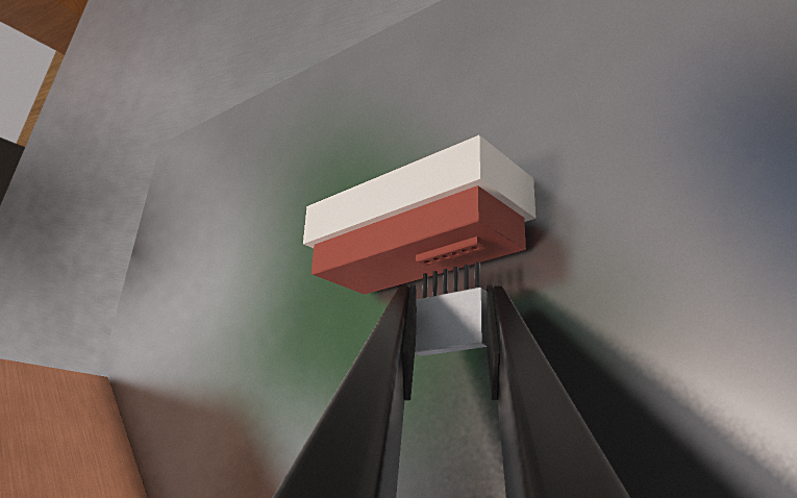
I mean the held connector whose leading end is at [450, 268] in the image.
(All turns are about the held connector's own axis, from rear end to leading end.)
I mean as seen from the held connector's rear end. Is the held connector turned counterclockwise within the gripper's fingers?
Yes
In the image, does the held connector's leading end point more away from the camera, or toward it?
Away
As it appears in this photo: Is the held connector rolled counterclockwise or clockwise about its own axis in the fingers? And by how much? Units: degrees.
Counterclockwise, 30 deg
